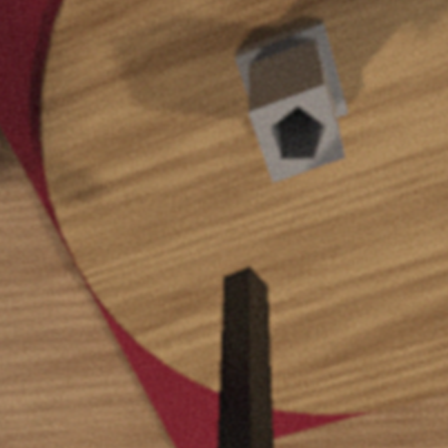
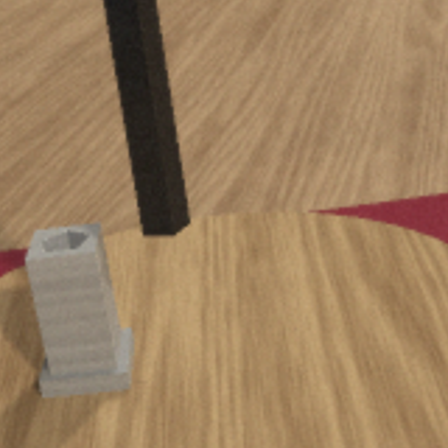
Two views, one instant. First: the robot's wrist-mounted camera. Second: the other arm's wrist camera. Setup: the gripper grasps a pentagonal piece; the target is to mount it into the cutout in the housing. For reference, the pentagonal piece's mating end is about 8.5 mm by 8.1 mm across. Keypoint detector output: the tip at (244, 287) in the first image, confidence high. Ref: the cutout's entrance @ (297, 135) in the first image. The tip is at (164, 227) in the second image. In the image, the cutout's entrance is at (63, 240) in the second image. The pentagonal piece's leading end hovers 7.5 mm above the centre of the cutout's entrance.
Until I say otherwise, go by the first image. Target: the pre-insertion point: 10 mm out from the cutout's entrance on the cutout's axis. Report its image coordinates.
(300, 159)
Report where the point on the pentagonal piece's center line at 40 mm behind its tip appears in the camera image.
(243, 421)
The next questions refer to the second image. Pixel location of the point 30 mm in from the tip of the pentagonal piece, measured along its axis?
(135, 52)
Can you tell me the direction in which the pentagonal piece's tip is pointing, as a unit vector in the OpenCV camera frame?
[0.15, 0.94, 0.31]
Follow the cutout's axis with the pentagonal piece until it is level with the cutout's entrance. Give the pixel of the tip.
(170, 268)
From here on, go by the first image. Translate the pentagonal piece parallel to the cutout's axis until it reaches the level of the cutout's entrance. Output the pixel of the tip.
(244, 267)
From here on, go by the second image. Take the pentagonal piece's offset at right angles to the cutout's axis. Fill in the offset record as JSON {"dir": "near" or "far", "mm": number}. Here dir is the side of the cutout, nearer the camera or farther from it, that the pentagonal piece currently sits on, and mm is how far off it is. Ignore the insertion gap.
{"dir": "near", "mm": 20}
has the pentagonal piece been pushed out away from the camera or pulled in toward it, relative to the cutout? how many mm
pulled in toward the camera, 20 mm
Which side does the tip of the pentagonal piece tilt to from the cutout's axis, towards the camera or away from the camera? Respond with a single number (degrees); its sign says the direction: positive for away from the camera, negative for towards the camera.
0
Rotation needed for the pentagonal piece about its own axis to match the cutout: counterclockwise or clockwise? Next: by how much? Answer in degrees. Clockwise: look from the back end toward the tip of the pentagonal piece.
Counterclockwise, 14°
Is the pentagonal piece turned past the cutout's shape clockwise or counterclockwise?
clockwise
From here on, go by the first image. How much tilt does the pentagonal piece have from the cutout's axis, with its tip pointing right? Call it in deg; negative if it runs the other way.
0
